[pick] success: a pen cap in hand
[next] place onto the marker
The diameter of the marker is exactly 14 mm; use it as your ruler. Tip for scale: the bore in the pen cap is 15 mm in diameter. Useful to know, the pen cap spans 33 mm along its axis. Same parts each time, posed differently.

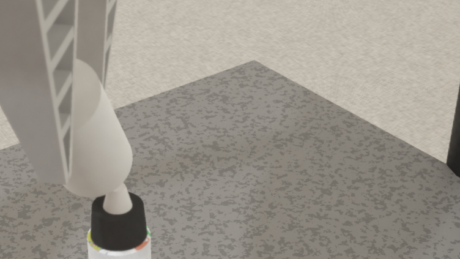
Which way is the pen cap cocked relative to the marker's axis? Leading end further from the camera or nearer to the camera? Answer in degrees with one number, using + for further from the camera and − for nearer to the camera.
32

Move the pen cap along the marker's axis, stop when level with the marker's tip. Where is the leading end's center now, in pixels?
(96, 187)

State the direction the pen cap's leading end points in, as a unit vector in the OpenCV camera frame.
[0.16, 0.44, 0.89]

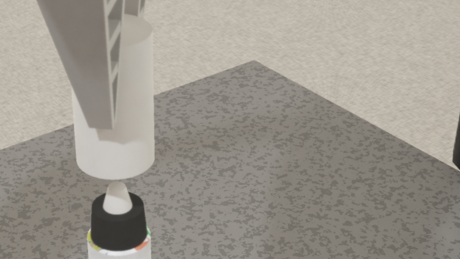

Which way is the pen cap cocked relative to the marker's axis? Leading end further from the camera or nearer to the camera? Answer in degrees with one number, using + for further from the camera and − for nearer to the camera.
0

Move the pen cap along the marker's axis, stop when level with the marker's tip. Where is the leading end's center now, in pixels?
(116, 186)

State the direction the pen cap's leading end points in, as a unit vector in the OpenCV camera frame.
[0.01, 0.86, 0.51]

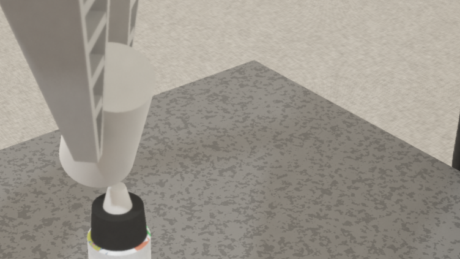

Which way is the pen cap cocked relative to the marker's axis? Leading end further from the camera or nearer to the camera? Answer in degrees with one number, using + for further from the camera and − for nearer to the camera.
27

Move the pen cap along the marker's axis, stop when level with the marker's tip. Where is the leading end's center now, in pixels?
(97, 170)

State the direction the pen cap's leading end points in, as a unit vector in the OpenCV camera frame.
[-0.17, 0.54, 0.83]

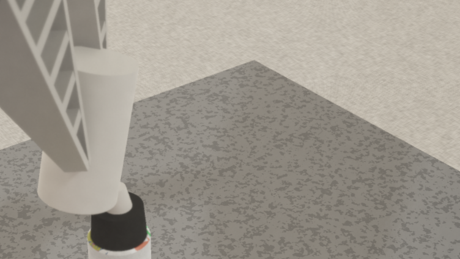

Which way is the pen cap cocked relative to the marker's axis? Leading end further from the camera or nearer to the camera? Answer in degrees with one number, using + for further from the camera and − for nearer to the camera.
-8

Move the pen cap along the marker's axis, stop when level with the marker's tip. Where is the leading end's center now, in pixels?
(78, 207)

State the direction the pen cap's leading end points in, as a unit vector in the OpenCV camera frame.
[-0.16, 0.91, 0.37]

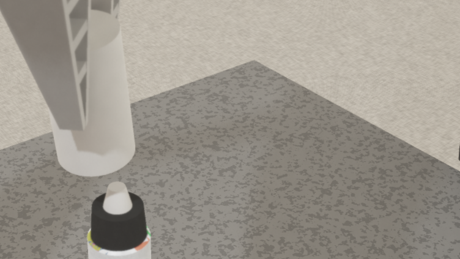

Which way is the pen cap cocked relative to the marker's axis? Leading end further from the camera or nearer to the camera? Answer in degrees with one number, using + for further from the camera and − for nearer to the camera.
6

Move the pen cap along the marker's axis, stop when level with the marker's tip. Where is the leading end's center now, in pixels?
(98, 185)

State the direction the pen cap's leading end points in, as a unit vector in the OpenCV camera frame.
[0.08, 0.80, 0.60]

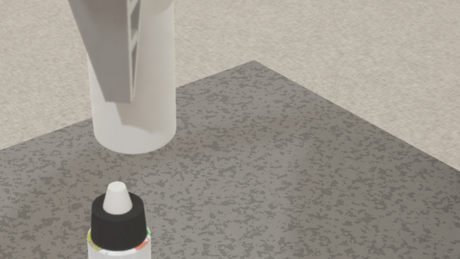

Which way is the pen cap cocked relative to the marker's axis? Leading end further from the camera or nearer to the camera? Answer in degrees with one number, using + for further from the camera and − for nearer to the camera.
6

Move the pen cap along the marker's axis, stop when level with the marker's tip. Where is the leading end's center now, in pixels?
(137, 200)

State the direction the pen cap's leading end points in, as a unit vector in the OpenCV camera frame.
[0.03, 0.80, 0.60]

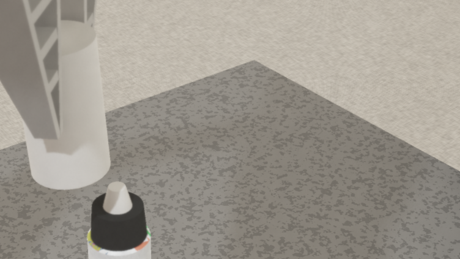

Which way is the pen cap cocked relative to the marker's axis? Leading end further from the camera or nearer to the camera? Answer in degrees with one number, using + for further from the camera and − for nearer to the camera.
0

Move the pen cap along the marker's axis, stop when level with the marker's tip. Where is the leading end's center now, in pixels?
(73, 196)

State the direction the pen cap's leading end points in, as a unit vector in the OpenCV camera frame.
[0.06, 0.86, 0.51]

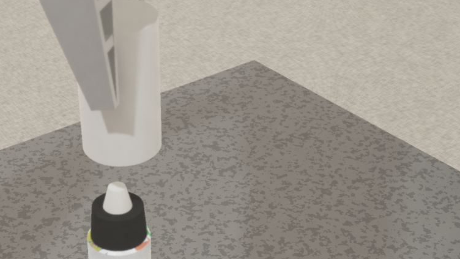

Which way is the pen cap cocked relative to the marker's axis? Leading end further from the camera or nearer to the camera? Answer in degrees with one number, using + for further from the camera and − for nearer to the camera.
2

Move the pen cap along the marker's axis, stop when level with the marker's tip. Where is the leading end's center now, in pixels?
(123, 186)

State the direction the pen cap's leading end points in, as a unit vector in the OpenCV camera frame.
[0.02, 0.84, 0.54]
